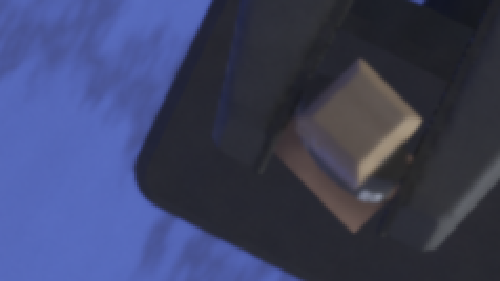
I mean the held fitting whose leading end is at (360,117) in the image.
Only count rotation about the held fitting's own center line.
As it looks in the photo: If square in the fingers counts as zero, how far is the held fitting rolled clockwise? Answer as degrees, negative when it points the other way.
19
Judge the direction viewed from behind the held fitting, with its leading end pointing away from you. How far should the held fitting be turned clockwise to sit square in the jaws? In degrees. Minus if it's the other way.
19
